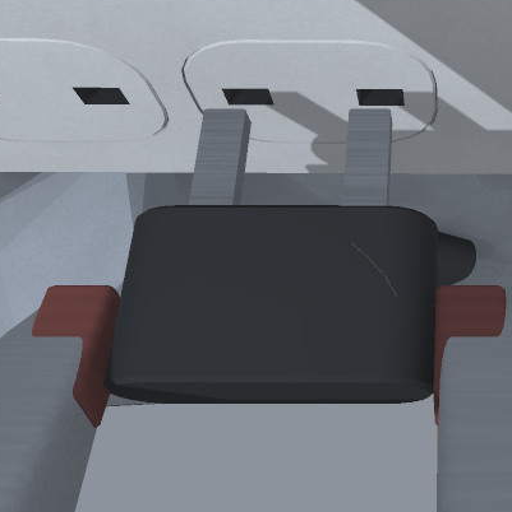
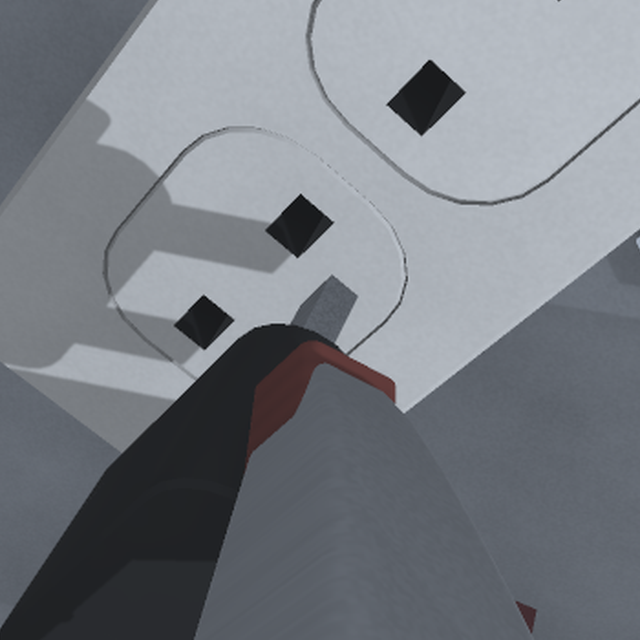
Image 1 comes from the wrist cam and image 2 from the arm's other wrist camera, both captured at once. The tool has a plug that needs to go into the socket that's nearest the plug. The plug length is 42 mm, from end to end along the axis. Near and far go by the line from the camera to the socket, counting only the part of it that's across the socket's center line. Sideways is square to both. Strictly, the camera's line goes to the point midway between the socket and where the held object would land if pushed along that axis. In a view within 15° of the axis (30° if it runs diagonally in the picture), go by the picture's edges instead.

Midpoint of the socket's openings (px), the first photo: (314, 97)
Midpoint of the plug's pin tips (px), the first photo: (299, 113)
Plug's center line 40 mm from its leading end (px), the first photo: (272, 374)
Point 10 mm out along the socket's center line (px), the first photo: (309, 150)
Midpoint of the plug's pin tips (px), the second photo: (278, 347)
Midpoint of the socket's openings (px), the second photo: (249, 276)
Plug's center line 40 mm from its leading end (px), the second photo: (141, 592)
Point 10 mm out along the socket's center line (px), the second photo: (220, 321)
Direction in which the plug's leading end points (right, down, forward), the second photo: [0.23, -0.56, 0.80]
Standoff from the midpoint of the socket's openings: 8 mm
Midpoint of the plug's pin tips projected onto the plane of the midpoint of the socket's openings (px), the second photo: (298, 312)
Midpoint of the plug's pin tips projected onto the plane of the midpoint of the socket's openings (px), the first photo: (304, 72)

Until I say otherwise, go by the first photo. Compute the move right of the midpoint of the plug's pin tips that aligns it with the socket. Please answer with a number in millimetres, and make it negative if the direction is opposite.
2

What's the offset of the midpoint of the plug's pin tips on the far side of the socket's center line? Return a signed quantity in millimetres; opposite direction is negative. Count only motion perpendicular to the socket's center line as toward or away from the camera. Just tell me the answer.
-7

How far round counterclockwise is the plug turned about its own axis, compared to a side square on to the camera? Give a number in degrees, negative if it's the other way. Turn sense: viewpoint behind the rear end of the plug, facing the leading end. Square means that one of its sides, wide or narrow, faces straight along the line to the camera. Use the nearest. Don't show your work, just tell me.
12.5
